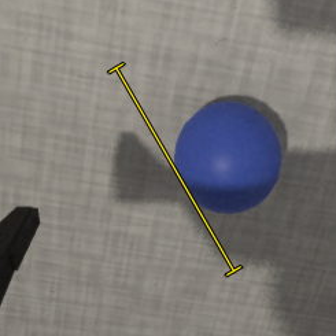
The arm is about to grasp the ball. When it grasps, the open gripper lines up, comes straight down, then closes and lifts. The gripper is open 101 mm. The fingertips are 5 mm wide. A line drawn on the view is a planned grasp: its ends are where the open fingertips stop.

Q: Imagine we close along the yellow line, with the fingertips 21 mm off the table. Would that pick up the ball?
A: No.
